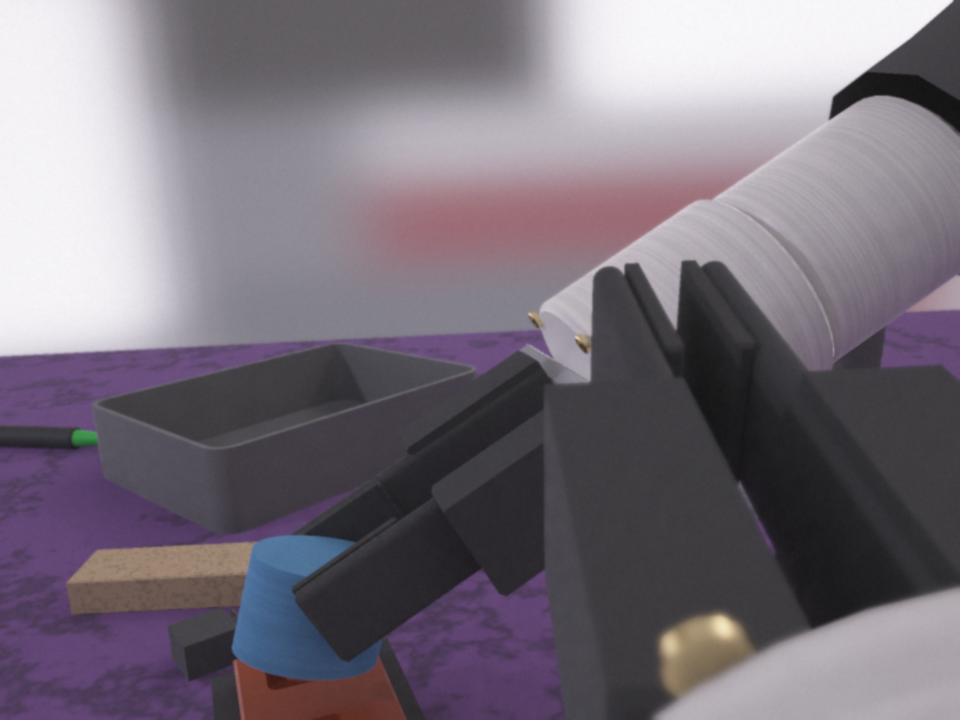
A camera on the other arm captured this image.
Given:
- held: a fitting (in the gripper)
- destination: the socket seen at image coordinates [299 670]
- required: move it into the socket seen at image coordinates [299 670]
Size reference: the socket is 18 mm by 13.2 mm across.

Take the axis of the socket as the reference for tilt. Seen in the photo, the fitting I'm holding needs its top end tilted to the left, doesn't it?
Yes

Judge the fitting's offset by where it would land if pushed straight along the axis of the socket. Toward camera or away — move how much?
15.2 mm away from the camera.

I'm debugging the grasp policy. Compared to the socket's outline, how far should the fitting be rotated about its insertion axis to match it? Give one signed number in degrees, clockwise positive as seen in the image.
-4°
